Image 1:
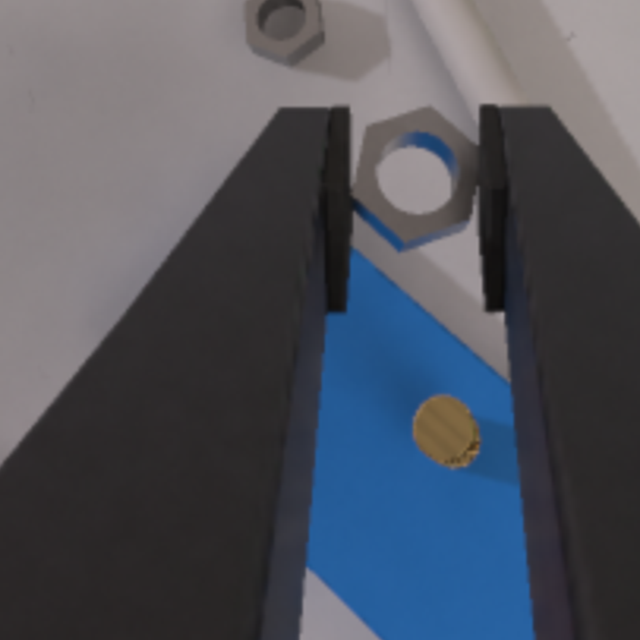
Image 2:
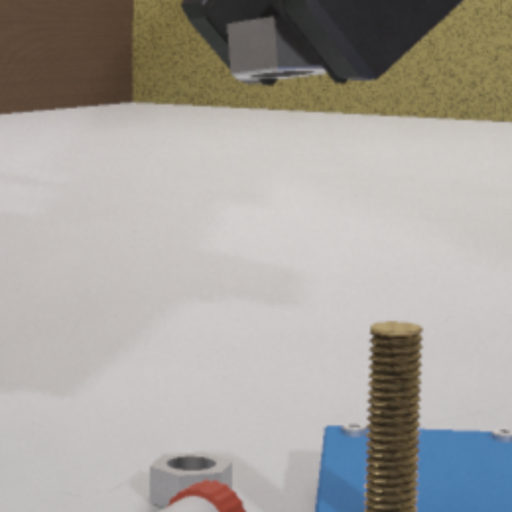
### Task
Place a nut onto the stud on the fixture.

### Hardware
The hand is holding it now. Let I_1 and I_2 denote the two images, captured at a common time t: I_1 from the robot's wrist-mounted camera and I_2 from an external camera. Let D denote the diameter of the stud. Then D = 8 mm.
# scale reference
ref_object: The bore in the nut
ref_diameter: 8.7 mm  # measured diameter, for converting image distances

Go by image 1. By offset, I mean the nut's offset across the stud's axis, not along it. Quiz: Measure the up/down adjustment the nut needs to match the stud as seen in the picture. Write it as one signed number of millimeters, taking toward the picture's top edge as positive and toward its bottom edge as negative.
-22.6 mm
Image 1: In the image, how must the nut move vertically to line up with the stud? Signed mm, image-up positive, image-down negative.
-22.6 mm
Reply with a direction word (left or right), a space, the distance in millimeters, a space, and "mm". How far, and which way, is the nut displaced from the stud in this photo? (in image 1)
left 1.4 mm
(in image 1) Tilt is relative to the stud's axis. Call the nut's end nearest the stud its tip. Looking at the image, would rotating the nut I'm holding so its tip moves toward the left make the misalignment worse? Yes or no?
Yes
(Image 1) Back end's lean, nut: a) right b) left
a
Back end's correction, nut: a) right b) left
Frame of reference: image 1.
b
